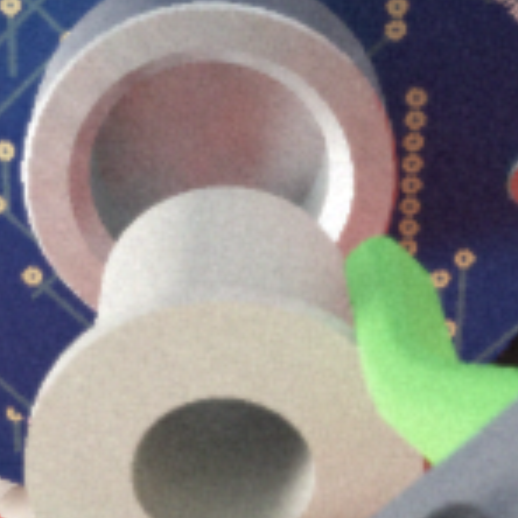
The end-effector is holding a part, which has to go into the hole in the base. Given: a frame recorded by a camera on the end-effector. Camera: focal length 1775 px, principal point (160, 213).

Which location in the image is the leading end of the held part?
(226, 299)

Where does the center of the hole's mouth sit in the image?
(209, 183)

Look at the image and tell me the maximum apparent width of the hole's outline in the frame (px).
244

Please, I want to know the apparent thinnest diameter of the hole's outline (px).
223

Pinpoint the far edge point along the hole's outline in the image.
(211, 292)

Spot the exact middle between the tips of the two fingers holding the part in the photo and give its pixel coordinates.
(231, 400)

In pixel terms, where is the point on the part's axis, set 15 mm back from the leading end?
(224, 399)

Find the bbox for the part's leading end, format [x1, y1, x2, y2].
[102, 187, 351, 404]

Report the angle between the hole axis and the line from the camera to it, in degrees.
23.2

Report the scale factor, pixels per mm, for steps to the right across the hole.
11.1

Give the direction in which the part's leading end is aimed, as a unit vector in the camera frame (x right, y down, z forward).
[0.04, -0.45, 0.89]

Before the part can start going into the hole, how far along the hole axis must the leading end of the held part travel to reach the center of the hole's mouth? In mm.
18.6 mm

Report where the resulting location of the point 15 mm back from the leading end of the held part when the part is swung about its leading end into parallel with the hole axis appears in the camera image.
(228, 392)

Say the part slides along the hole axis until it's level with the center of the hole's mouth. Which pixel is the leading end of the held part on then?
(224, 206)

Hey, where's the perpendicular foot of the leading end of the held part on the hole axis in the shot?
(210, 274)

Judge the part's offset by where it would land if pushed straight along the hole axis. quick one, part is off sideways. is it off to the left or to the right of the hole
to the right

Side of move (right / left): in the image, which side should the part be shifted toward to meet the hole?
Left

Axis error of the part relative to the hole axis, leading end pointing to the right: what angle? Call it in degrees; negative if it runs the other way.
1.2

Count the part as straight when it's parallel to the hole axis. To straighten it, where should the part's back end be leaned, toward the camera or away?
It should be leaned toward the camera.

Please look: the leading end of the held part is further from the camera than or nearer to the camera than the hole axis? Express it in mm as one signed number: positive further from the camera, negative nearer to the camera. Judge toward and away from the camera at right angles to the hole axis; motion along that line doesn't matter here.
2.2

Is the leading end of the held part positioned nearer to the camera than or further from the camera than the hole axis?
further
